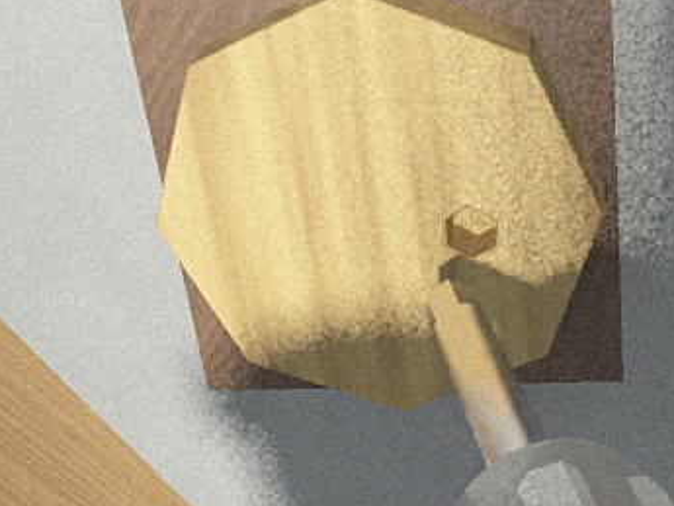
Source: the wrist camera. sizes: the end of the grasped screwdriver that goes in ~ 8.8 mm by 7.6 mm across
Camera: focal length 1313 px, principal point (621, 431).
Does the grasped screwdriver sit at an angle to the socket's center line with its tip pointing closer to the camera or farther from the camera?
Farther

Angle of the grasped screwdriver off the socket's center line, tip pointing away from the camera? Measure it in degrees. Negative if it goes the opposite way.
5

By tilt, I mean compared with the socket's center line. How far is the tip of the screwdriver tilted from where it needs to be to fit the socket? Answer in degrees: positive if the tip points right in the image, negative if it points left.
-16°

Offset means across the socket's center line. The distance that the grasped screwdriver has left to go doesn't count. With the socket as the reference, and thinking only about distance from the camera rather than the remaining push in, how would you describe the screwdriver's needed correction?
Closer to the camera

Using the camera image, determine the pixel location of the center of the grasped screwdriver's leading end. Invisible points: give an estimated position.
(449, 302)

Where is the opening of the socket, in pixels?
(470, 234)

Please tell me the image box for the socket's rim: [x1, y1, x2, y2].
[445, 210, 495, 258]

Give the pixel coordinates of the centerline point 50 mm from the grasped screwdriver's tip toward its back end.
(522, 464)

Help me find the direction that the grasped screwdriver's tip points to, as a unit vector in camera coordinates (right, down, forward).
[-0.30, -0.50, 0.81]

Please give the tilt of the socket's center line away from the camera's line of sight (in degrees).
25°

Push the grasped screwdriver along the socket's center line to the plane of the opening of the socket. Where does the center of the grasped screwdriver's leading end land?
(459, 262)
